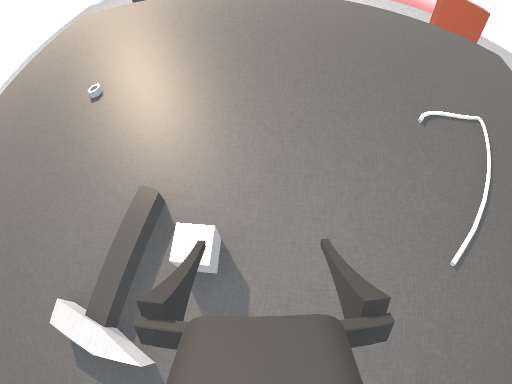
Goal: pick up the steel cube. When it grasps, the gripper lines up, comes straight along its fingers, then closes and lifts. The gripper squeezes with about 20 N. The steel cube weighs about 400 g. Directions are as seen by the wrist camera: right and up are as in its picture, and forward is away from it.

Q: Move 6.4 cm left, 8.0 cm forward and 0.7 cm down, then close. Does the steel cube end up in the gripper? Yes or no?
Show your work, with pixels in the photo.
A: Open fingertips: (158, 232) and (230, 233)
Their height above the table: 2.6 cm
Way in: clear.
The fingers overlap it by 1.8 cm from their tips.
Width at the pads: 3.6 cm
Once gripped, the pads press on it head-on.
Weight: about 400 g
Center of mass: (197, 249)
The pads can hold that.
Answer: Yes
